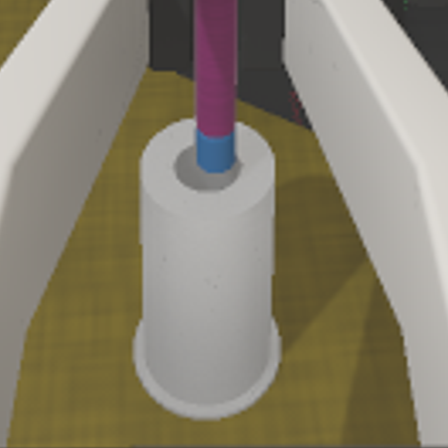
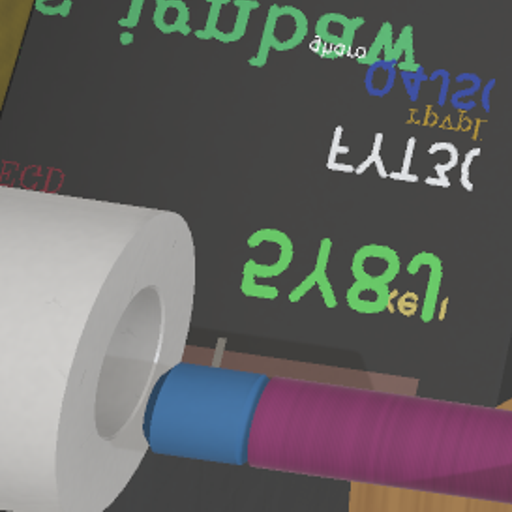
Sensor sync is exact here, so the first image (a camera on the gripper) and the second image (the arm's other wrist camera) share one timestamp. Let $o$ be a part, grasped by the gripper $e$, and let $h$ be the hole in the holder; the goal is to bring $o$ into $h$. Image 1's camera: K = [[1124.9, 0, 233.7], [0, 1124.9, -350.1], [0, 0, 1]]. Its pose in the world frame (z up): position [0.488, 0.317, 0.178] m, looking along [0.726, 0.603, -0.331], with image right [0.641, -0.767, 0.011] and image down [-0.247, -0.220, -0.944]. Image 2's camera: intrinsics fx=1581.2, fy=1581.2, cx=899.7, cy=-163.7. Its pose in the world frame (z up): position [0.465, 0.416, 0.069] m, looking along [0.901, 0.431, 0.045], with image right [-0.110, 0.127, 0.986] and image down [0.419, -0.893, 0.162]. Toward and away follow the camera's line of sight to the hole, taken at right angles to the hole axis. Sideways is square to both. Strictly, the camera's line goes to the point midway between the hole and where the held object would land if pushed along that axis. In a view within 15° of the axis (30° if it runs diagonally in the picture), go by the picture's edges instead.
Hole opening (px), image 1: (207, 165)
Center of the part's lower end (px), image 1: (215, 162)
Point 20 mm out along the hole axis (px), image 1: (208, 77)
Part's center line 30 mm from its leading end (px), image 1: (216, 25)
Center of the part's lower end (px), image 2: (157, 405)
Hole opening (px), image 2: (131, 361)
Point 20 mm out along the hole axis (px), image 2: (366, 395)
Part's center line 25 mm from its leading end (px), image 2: (455, 448)
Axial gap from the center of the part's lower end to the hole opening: 3.7 mm
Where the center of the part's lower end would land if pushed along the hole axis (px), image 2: (112, 399)
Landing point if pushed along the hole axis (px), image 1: (215, 178)

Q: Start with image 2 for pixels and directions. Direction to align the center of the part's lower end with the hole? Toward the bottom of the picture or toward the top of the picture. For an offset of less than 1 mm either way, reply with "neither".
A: Up

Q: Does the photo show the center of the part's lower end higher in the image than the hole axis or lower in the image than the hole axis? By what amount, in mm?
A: Lower, 3.1 mm

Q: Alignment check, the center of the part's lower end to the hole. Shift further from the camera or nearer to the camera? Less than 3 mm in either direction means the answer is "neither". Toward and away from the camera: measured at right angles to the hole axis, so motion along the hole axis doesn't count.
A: neither
